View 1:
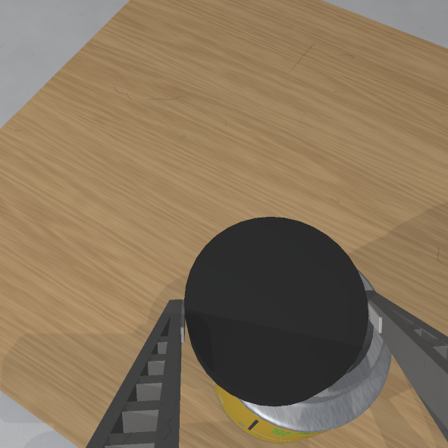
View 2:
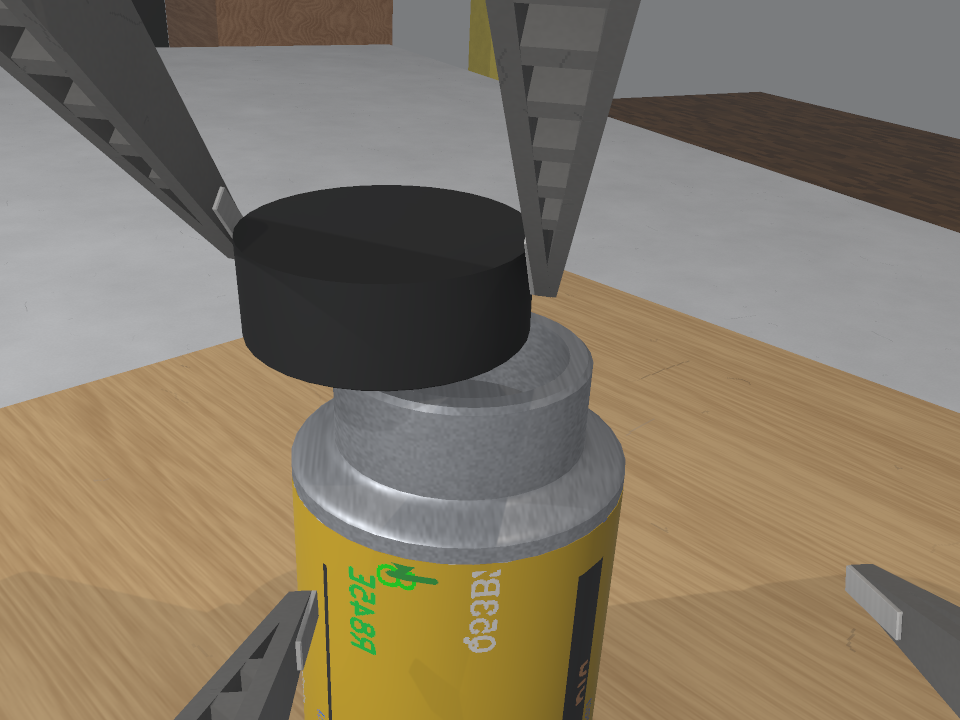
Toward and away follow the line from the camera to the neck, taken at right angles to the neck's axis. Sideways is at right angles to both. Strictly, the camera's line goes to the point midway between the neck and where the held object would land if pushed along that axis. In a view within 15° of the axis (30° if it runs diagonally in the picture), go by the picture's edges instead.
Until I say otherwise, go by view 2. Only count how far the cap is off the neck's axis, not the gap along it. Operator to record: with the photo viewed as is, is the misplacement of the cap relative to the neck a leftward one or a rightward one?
Leftward

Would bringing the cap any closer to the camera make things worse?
No

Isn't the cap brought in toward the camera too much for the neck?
No
